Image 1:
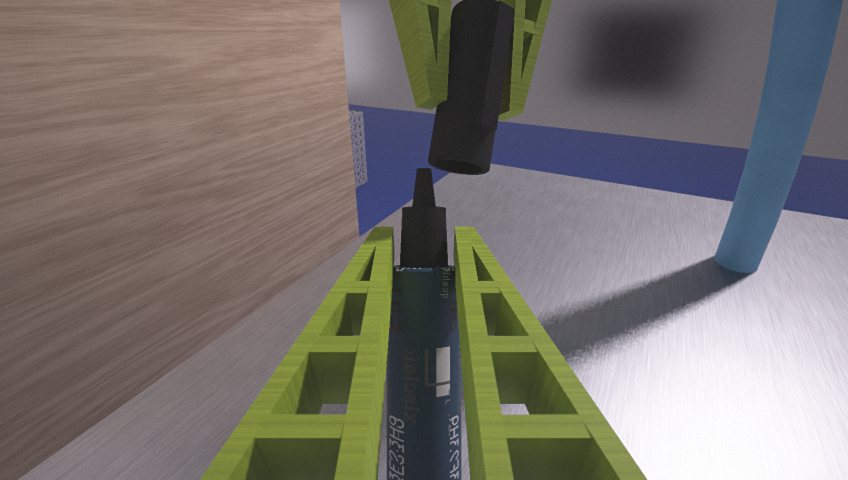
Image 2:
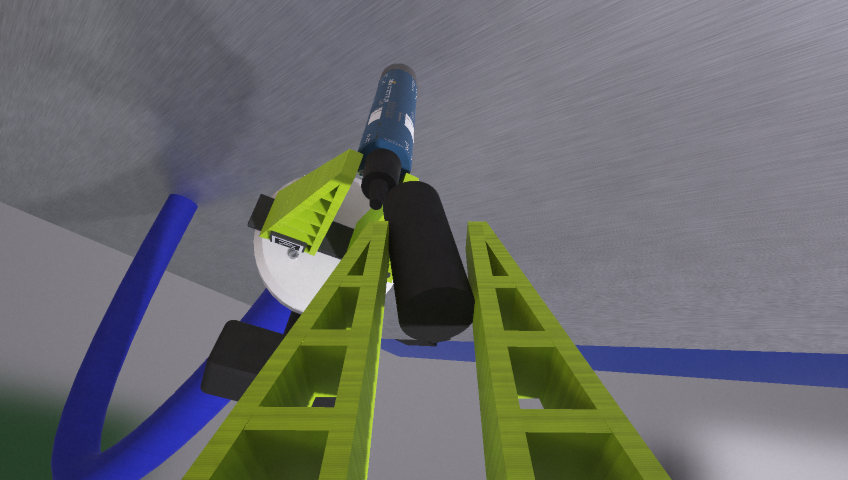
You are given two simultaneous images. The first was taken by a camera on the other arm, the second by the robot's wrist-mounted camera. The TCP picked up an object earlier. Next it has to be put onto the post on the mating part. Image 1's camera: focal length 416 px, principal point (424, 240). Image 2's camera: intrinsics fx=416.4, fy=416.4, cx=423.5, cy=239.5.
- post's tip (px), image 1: (423, 169)
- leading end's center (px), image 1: (458, 167)
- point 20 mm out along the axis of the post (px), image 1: (423, 87)
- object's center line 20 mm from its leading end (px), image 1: (470, 91)
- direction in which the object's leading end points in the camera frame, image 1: [-0.16, 0.99, -0.06]
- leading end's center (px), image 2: (411, 205)
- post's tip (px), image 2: (375, 204)
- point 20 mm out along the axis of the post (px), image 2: (367, 249)
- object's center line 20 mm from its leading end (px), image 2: (422, 252)
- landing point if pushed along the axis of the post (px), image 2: (411, 202)
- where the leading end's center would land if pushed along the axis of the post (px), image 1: (458, 172)

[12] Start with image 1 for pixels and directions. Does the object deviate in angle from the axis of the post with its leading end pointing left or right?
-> left

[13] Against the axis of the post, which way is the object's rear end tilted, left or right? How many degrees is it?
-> 9° right

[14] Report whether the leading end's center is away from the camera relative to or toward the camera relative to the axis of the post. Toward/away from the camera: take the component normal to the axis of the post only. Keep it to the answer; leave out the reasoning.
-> away

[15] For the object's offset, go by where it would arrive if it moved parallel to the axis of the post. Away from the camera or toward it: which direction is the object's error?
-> Away from the camera.

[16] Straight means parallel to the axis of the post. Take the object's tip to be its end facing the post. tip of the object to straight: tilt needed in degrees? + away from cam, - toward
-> +3°

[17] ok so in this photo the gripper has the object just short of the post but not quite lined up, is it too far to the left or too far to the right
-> too far to the right
